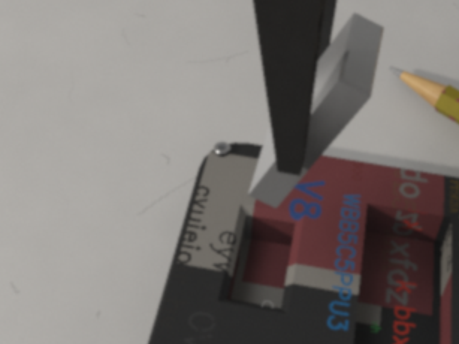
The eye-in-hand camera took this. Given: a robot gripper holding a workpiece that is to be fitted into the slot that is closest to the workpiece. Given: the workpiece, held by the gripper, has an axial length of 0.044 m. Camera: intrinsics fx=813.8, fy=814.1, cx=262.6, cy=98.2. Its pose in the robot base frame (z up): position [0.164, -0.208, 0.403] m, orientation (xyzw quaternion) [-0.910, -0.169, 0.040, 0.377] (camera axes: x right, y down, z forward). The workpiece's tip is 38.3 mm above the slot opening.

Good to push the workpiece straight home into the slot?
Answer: No. Swing the workpiece's back end 21 degrees to the left and 3 degrees further from the camera, pivoting on its tip. Twist it 3 degrees anticlockwise, as seen from its back end. Then guide it straight in.
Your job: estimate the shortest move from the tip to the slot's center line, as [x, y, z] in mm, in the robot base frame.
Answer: [-0.3, 1.6, 0.0]
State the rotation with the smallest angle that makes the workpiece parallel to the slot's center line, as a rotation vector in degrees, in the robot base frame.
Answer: [2, -21, 0]
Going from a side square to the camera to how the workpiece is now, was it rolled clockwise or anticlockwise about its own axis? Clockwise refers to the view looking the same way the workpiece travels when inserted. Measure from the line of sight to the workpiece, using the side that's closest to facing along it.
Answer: Anticlockwise
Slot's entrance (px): [262, 255]
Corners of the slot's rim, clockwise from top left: [246, 210], [296, 219], [281, 305], [226, 295]
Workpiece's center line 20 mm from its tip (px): [308, 120]
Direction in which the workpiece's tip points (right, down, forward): [-0.40, 0.58, 0.71]
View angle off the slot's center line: 34 degrees
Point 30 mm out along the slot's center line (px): [269, 185]
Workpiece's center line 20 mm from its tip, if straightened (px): [276, 109]
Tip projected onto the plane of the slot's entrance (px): [261, 260]
